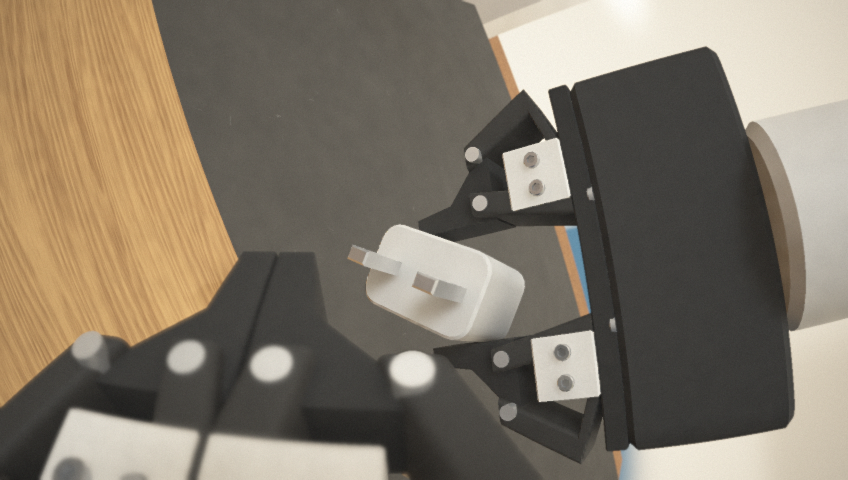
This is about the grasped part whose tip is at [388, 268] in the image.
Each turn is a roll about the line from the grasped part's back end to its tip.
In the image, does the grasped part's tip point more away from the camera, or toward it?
toward
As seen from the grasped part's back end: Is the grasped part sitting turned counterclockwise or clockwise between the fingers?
counterclockwise
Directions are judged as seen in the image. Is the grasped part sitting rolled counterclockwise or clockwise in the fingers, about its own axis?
clockwise
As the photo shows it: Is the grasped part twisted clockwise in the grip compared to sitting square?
yes
